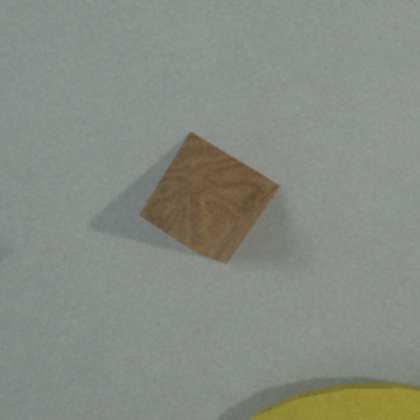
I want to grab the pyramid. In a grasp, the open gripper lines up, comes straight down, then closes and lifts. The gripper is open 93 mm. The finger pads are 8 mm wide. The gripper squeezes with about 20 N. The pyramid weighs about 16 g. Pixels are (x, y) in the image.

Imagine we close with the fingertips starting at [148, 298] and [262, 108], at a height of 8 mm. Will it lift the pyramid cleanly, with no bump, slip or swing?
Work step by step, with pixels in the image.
Way in: clear.
The fingers overlap it by 35 mm from their tips.
Width at the pads: 34 mm
Once gripped, the pads press on it about 25° from head-on.
Weight: about 16 g
Center of mass: [206, 211], 2 mm horizontally from the middle of where it's gripped
The pads can hold that.
Answer: Yes
